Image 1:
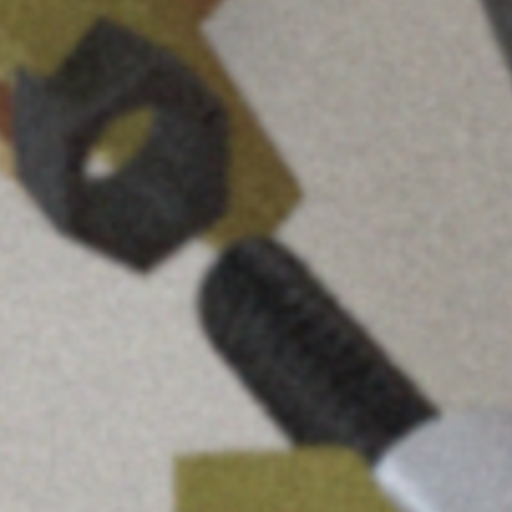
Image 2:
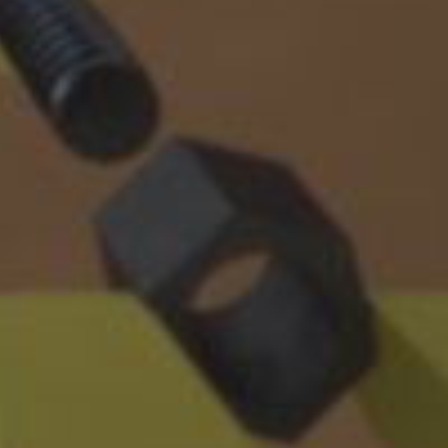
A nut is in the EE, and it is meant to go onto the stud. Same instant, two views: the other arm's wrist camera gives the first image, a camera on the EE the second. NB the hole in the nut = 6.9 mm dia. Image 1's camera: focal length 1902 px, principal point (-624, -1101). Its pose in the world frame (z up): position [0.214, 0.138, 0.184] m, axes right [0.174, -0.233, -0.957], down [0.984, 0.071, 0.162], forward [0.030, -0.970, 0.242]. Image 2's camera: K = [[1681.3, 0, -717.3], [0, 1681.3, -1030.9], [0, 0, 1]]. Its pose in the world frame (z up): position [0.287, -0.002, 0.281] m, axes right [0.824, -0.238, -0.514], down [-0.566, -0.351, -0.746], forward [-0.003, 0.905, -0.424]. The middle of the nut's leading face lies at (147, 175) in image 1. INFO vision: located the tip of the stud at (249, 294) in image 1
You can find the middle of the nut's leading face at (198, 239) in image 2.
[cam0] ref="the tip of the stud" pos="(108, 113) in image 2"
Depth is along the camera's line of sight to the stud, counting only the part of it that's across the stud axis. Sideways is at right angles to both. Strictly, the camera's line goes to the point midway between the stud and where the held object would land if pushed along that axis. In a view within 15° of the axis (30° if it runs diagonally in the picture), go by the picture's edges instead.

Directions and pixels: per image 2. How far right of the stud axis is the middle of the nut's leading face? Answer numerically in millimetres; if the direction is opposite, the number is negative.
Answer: 0.0
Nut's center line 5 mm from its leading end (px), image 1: (95, 113)
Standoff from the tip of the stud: 8.4 mm
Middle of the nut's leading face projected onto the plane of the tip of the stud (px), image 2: (109, 113)
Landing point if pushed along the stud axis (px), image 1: (249, 294)
